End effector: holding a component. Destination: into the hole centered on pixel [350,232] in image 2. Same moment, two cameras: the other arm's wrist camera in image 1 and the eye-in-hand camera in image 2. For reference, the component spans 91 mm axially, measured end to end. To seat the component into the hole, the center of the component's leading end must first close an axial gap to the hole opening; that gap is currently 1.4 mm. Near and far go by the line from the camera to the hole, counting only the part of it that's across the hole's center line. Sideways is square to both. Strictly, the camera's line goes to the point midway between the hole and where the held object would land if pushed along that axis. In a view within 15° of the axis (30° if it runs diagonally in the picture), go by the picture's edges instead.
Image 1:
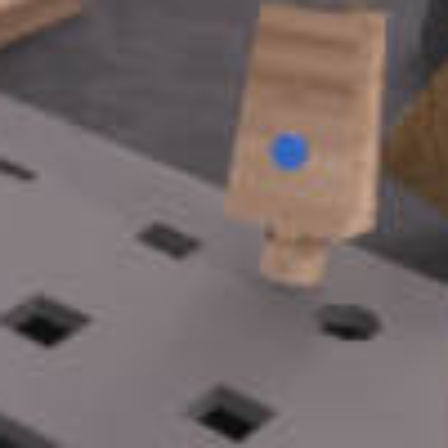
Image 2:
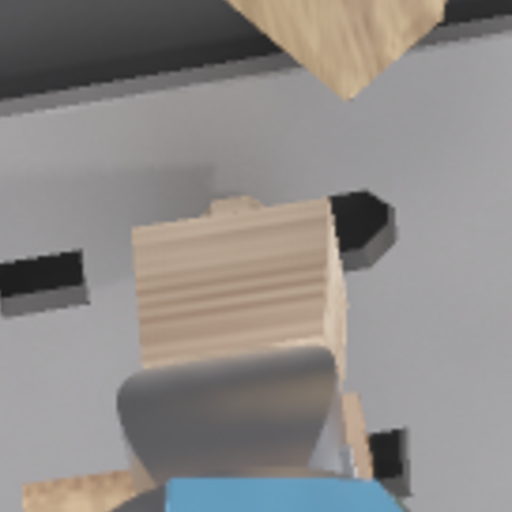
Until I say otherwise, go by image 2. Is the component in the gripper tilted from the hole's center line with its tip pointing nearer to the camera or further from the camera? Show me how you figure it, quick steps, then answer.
If it were straight, the component would be seen about 34° from end-on
It's seen about 20° from end-on
Its back end leans 34 - 20 = 14° nearer to the camera, so its tip points further from the camera
=> further
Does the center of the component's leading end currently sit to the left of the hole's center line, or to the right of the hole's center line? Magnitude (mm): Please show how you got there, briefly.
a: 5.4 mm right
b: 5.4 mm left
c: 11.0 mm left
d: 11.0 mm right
Tip at [239, 236], hole at [350, 232]
Gap along the axis ≈ 1.4 mm
Pushed straight in, it lands at [236, 229]
Its miss has a component of 103.7 px to the left
Scale that way ≈ 9.47 px/mm
Offset = 103.7 / 9.47 = 11.0 mm
=> c
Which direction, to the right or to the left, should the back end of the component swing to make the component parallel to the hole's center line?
right
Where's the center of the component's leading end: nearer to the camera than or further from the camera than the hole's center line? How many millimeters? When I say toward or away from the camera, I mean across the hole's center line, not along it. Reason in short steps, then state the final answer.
Image 2: tip at [239, 236], hole at [350, 232]
Image 1: tip at [291, 276], hole at [347, 321]
Let g be the gap along the axis, d the offset away from image 2's camera, and s the offset to the right in image 2
s ≈ -11.0 mm
In image 2 it looks -4.3 mm out along the axis: 0.57 g + 0.82 d + 0.03 s = -4.3
In image 1 it looks 5.3 mm out along the axis: 0.85 g - 0.52 d - 0.1 s = 5.3
Solving: g = 1.4 mm, d = -5.8 mm
=> nearer, 5.8 mm
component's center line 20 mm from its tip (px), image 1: [306, 150]
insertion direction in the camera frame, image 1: [-0.07, 0.82, 0.57]
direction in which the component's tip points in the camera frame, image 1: [-0.07, 0.95, 0.32]
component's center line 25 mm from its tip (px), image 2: [240, 326]
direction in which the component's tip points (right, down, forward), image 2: [0.12, -0.30, 0.94]
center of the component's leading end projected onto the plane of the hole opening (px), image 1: [290, 284]
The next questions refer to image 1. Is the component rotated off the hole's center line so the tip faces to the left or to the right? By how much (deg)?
right, 3°
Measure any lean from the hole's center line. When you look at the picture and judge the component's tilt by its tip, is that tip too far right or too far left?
The tip is too far right.
